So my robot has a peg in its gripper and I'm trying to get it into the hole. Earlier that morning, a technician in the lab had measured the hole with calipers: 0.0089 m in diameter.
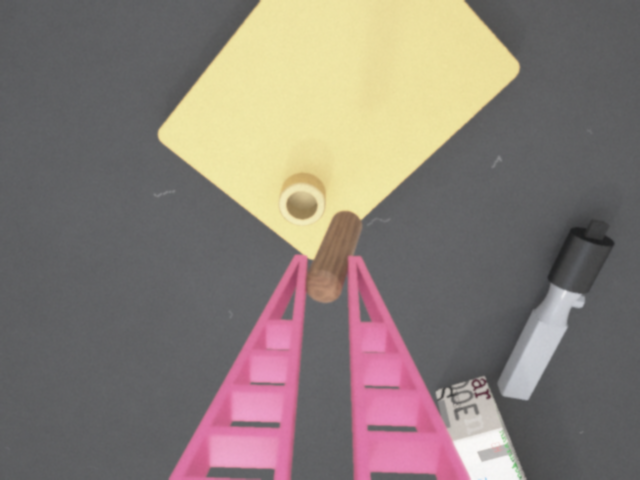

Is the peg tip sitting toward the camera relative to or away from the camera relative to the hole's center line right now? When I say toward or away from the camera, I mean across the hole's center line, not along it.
toward

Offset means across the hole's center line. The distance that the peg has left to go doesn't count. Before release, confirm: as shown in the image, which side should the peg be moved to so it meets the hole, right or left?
Left

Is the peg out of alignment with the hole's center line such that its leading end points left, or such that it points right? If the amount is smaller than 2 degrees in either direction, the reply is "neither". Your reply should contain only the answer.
right

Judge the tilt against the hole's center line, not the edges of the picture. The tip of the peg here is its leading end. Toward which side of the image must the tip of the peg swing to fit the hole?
Left
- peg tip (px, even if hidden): (347, 223)
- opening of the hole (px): (301, 205)
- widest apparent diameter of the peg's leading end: 25 px
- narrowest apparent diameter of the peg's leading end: 21 px
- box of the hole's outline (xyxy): [285, 190, 317, 219]
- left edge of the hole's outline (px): (285, 204)
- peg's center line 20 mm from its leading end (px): (331, 263)
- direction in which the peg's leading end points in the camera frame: [0.22, -0.48, 0.85]
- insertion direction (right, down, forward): [0.03, -0.49, 0.87]
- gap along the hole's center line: 11.8 mm
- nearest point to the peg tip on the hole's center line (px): (299, 225)
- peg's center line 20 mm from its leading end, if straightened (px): (348, 264)
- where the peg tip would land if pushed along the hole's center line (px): (346, 203)
